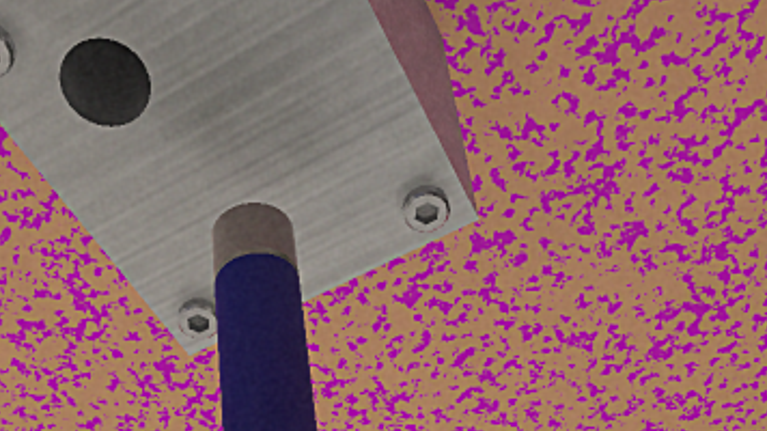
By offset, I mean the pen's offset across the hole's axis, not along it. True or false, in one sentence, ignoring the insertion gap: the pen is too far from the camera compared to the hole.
True, it is too far from the camera.

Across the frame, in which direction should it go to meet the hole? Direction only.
left

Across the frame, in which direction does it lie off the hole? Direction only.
right

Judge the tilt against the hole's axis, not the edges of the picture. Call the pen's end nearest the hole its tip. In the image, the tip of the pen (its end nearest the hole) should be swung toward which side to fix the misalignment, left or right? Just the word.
right

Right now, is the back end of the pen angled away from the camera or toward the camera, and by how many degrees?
Away from the camera, 8 degrees
